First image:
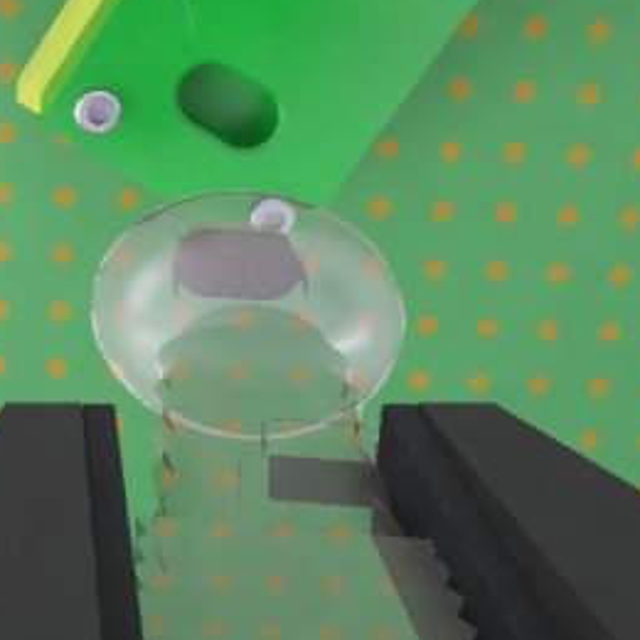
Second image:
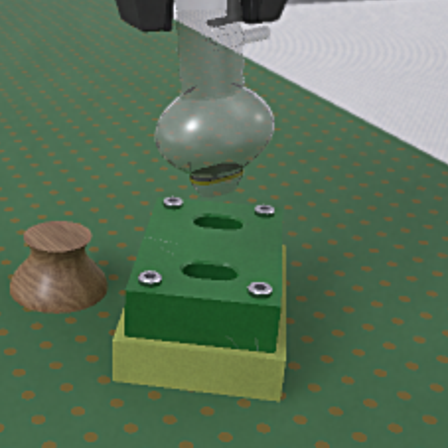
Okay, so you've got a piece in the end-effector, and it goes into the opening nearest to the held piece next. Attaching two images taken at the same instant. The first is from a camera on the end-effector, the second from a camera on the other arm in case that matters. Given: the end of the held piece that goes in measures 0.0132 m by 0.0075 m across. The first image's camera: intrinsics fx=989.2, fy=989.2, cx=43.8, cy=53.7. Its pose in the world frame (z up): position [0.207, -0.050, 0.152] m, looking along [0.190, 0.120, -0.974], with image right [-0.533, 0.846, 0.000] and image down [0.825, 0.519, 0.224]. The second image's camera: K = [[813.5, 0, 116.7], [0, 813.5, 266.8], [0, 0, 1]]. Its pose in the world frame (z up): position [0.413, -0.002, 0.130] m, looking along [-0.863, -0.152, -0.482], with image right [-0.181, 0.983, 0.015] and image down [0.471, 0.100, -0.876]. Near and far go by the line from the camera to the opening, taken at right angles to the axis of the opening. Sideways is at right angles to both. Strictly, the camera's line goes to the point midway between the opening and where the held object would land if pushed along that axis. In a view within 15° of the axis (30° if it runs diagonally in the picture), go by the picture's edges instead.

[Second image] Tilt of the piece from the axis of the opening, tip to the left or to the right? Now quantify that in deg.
right, 6 degrees

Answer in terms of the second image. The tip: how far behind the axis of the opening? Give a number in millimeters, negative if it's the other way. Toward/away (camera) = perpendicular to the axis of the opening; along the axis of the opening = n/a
-8.7

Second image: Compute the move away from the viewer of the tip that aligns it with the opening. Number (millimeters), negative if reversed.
8.7

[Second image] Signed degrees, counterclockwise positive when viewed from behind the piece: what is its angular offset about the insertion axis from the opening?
+32

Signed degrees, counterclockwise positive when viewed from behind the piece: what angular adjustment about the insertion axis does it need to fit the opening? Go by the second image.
-32

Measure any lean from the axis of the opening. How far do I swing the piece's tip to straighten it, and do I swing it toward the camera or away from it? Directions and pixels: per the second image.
3°, toward the camera

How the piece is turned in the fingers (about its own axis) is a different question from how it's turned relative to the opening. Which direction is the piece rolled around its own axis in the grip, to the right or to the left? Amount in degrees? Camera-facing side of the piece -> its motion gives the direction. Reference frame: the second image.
0 degrees
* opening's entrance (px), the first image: (229, 107)
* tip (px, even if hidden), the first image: (233, 245)
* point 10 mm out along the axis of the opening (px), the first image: (244, 130)
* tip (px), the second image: (217, 191)
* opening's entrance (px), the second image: (209, 270)
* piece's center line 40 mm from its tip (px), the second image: (209, 22)
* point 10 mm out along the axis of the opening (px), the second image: (212, 236)
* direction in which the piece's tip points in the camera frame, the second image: [0.10, 0.85, 0.51]
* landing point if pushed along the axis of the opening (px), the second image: (209, 286)
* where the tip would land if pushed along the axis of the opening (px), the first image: (196, 163)

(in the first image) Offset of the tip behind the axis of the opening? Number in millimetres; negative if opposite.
4.8
